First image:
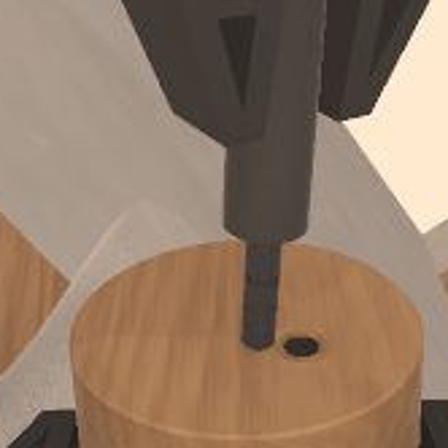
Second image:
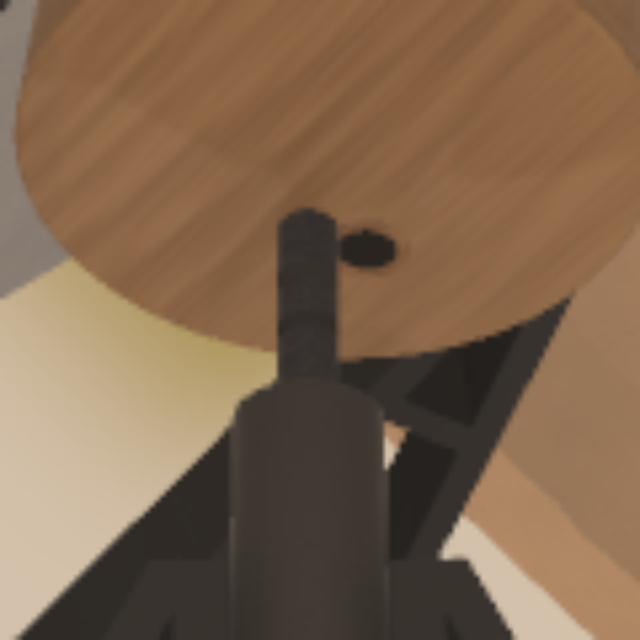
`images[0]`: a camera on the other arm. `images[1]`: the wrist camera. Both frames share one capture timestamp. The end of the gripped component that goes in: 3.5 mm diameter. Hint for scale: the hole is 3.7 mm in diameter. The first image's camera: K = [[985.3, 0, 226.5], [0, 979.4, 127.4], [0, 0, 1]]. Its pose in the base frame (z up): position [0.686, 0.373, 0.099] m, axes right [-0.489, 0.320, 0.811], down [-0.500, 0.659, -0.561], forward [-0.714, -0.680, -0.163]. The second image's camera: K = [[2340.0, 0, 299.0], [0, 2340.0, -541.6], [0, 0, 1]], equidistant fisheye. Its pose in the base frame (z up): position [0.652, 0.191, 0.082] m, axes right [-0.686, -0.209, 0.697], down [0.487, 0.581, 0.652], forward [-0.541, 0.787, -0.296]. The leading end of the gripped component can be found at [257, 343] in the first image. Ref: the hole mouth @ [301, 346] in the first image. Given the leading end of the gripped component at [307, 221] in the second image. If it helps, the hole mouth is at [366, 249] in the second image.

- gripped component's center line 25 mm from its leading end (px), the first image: [271, 117]
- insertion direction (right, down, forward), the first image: [0.03, 0.93, 0.37]
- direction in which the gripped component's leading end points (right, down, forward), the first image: [-0.04, 0.92, 0.39]
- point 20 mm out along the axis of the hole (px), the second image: [356, 526]
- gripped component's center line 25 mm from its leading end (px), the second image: [308, 592]
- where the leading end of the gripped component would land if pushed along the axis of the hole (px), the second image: [308, 218]
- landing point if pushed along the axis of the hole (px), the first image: [257, 345]
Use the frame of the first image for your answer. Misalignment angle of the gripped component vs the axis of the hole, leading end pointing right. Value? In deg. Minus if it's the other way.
-4
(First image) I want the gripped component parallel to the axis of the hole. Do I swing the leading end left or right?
right
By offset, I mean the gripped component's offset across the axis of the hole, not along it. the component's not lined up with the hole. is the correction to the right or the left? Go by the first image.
to the right
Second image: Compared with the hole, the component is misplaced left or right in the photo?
Left
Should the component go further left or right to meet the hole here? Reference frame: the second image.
right
